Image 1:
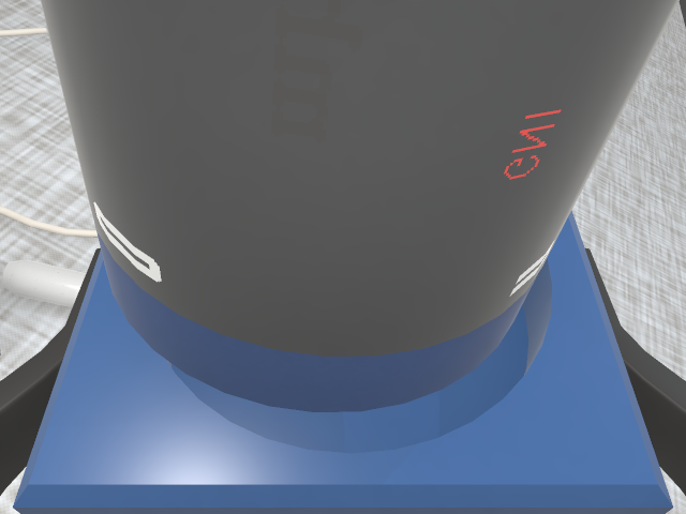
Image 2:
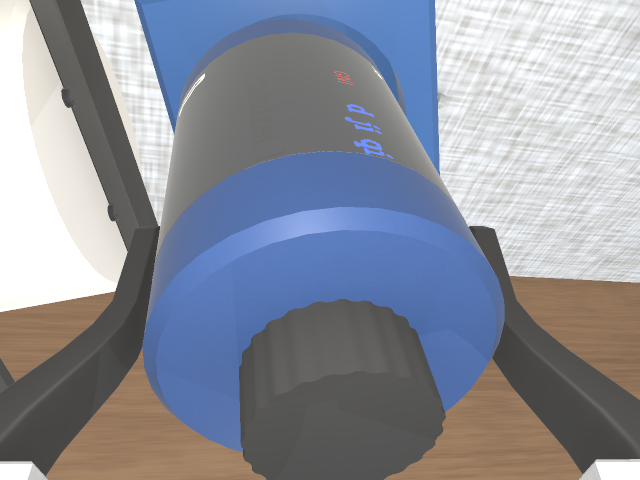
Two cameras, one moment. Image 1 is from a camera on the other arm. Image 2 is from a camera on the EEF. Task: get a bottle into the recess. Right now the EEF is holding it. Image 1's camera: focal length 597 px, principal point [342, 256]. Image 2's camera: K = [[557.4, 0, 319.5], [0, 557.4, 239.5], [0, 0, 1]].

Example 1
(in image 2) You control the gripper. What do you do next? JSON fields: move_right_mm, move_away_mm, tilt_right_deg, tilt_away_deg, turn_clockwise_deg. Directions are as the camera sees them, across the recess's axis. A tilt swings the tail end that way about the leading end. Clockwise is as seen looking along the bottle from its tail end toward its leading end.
{"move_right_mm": 3.6, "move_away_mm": 3.5, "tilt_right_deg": -6, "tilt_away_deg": -6, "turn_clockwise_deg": 0}

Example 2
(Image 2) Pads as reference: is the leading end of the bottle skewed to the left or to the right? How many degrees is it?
7° left
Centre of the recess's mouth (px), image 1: [349, 259]
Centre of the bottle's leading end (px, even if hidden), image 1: [319, 240]
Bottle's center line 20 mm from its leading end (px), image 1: [335, 111]
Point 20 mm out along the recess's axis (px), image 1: [351, 154]
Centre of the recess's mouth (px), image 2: [299, 127]
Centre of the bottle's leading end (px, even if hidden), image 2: [286, 124]
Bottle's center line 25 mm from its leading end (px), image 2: [295, 175]
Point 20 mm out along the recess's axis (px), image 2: [300, 157]
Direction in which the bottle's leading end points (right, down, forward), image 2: [-0.13, -0.61, 0.78]
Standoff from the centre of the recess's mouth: 7.5 mm
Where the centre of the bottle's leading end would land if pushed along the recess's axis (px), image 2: [286, 114]
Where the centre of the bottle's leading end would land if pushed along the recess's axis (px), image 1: [321, 275]

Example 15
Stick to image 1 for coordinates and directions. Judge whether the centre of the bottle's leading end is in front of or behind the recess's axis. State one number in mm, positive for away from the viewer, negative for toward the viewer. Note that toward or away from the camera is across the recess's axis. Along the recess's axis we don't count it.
-2.8

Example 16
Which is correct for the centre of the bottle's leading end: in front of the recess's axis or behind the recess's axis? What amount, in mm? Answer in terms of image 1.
2.8 mm in front
